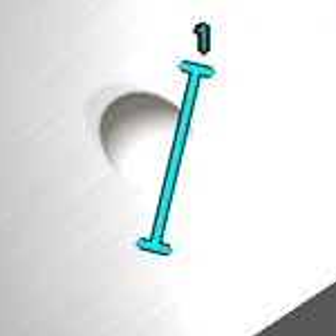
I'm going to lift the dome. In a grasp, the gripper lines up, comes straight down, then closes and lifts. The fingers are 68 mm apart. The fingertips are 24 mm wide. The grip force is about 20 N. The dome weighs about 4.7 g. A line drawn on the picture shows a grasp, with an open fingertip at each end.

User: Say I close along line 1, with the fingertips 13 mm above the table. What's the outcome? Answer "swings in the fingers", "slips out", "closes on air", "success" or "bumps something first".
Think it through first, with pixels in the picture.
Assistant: Open fingertips: (154, 246) and (196, 69)
Way in: clear.
The fingers overlap it by 2 mm from their tips.
They meet a corner or a slope.
That's too steep for friction to hold.
Answer: slips out
